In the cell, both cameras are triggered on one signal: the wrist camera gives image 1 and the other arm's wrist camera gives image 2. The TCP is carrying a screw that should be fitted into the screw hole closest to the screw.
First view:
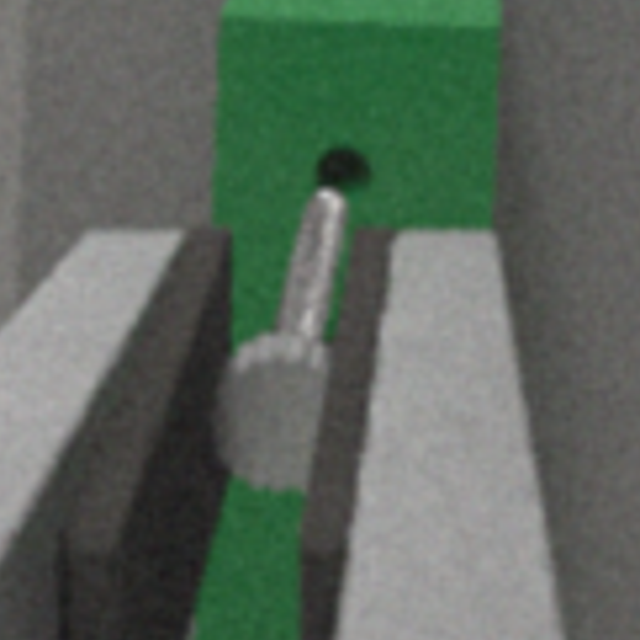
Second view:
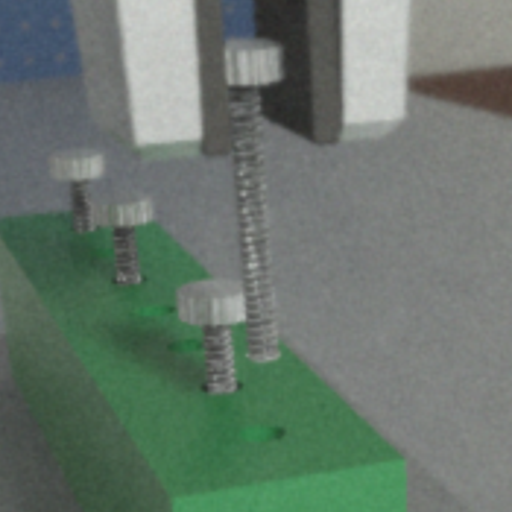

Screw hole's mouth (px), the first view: (343, 175)
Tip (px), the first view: (326, 211)
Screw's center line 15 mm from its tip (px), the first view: (302, 313)
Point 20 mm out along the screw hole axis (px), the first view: (316, 300)
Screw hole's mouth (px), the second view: (262, 433)
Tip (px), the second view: (263, 357)
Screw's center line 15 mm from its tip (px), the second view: (251, 191)
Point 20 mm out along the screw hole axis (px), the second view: (245, 218)
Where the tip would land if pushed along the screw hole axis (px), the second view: (269, 433)
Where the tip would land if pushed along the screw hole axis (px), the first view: (335, 170)
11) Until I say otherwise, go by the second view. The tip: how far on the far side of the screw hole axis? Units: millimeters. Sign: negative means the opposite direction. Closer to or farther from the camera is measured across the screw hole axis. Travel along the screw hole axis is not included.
0
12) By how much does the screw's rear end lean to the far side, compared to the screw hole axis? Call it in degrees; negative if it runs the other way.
0
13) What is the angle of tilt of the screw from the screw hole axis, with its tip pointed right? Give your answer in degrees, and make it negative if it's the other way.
0
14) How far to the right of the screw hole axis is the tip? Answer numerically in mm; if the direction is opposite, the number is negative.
+1
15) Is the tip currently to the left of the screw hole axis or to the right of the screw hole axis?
Right
